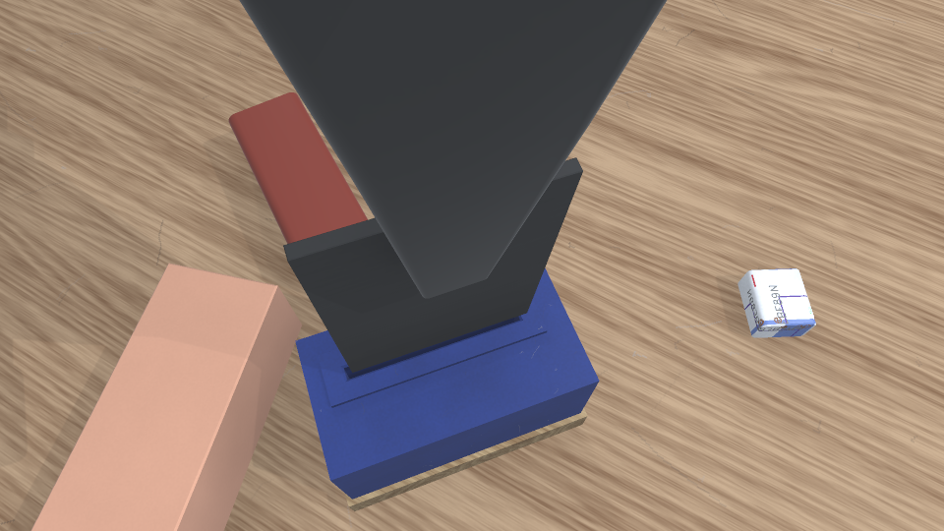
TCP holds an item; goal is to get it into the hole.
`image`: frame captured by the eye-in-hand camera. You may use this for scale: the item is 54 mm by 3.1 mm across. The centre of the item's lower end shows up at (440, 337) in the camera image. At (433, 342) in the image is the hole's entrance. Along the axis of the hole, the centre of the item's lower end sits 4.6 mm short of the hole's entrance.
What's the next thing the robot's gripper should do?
Swing the item's back end 6 deg farther from the camera, pivoting on its tip. Shift the item 0.0022 m left. Then push it straight in.
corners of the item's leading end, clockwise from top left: (349, 362), (523, 304), (527, 313), (352, 372)
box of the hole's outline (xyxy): [343, 308, 520, 379]
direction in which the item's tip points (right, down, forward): [-0.04, 0.39, 0.92]
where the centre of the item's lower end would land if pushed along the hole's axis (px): (440, 343)
